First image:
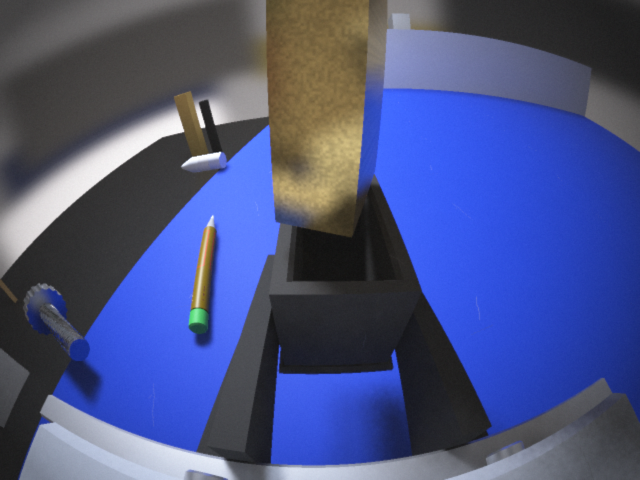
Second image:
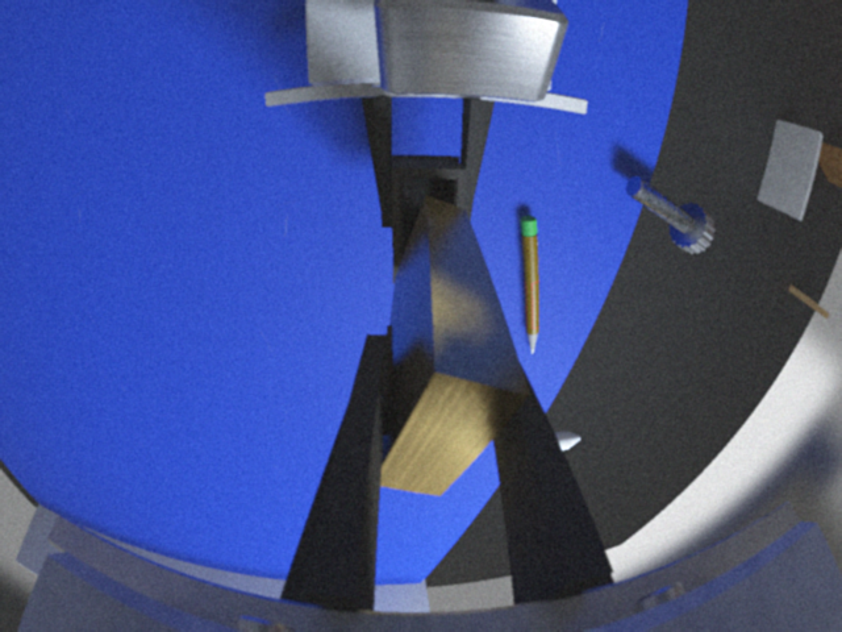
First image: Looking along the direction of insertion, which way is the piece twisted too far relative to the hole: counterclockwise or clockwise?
clockwise

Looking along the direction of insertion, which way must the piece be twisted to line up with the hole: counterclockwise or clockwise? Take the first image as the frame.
counterclockwise

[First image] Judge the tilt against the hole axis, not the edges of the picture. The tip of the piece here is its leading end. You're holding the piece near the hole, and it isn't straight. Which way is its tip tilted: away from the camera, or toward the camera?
toward

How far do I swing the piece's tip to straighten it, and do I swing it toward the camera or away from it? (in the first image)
3°, away from the camera

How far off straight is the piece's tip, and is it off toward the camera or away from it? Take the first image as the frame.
3°, toward the camera

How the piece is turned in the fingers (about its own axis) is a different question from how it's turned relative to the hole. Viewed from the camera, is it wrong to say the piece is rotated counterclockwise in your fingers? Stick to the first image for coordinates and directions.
Yes

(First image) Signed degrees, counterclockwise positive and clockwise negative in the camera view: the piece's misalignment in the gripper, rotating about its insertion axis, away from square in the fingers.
-19°

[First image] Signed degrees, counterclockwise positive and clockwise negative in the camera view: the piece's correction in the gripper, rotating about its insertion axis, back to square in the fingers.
19°

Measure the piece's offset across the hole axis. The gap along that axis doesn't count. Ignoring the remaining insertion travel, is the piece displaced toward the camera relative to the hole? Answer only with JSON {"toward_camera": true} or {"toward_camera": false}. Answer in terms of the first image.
{"toward_camera": false}

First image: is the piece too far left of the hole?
yes
